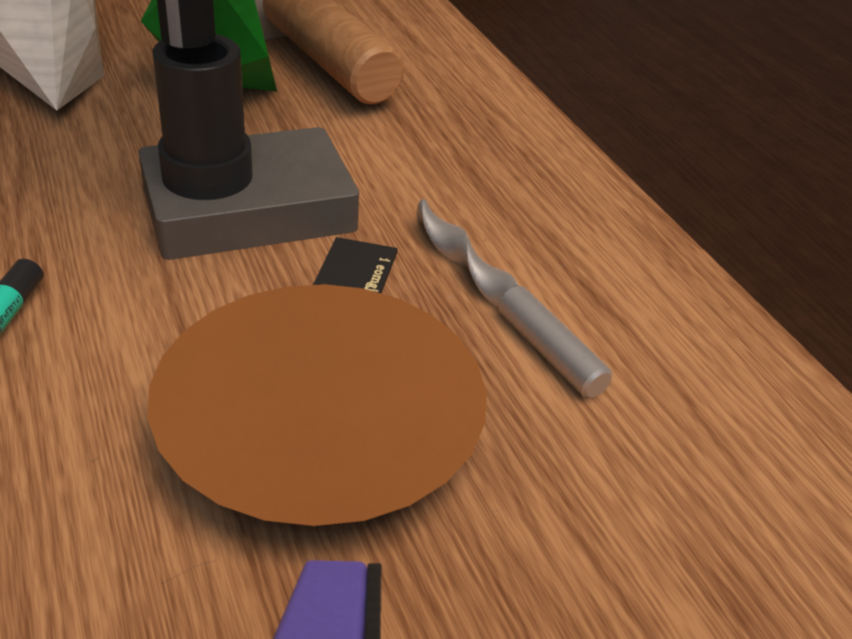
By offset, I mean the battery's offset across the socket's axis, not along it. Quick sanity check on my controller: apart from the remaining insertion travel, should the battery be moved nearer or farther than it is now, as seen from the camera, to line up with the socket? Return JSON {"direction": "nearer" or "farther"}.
{"direction": "nearer"}

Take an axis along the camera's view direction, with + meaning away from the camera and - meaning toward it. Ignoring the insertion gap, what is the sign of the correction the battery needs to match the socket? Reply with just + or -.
-

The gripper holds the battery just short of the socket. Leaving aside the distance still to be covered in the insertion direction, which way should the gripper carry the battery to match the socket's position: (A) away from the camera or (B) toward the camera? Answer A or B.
B

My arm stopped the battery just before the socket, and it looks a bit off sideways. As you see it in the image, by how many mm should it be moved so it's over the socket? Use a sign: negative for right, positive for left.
-2.3 mm

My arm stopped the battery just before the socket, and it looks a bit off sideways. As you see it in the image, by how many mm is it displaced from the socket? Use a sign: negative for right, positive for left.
+2.3 mm
